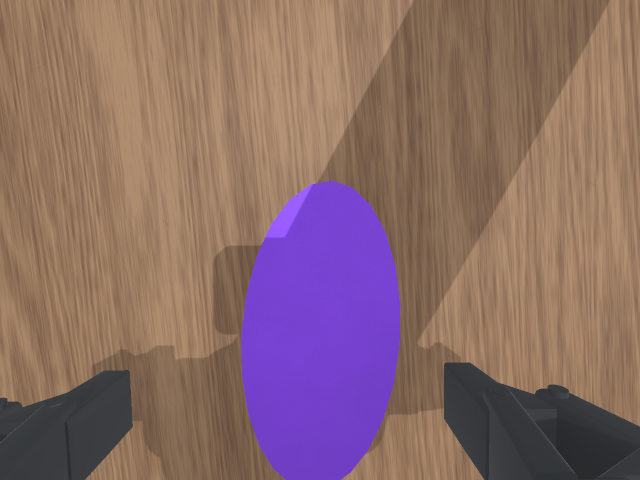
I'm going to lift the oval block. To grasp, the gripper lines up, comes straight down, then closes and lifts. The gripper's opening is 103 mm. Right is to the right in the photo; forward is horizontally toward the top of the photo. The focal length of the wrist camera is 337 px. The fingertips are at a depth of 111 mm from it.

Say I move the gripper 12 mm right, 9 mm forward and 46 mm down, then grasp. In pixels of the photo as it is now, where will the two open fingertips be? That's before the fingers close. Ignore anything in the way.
(211, 326) and (433, 322)

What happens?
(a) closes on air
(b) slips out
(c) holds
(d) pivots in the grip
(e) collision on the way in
c

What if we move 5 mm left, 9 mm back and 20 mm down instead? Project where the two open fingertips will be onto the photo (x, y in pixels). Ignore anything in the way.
(146, 394) and (411, 387)

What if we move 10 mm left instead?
(100, 399) and (414, 391)
